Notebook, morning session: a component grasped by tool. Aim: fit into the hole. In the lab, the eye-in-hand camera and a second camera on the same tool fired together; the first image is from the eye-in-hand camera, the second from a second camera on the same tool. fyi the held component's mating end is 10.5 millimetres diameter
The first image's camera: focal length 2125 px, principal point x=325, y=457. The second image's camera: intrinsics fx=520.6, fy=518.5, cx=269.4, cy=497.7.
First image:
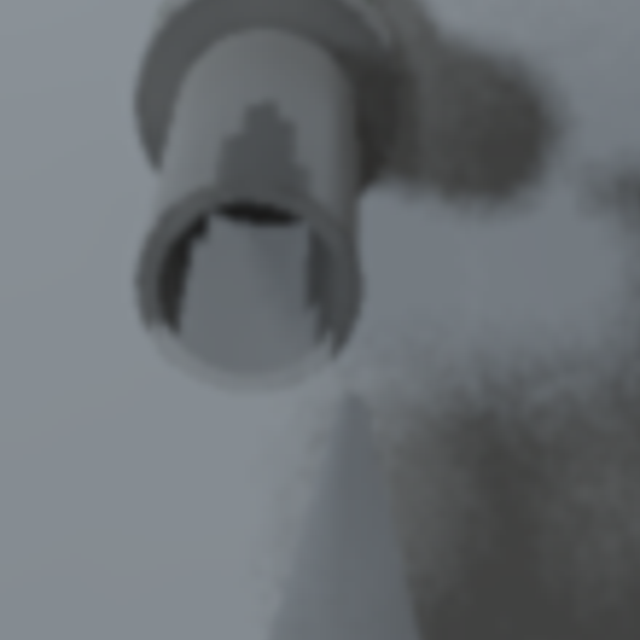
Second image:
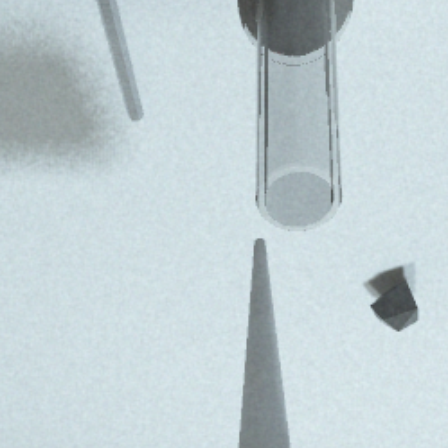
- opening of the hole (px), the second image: x=298, y=201

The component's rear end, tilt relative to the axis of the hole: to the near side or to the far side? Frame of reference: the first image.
near side
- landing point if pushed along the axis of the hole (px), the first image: x=350, y=340
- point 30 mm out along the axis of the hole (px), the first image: x=233, y=446
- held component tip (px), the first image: x=352, y=407
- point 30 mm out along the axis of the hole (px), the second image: x=300, y=332

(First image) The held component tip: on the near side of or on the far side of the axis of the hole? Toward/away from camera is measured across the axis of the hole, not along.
far side

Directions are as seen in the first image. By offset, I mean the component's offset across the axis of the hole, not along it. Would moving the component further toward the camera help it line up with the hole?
Yes
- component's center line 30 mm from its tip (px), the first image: x=346, y=589
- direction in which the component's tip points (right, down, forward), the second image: [-0.02, -0.98, 0.21]
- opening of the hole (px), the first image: x=249, y=290
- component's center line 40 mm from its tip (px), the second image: x=264, y=442
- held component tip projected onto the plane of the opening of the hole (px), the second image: x=260, y=184
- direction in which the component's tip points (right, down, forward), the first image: [0.02, -0.38, 0.93]
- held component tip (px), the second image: x=259, y=242

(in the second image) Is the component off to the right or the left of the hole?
It's off to the left.

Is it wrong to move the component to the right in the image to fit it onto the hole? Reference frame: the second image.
No
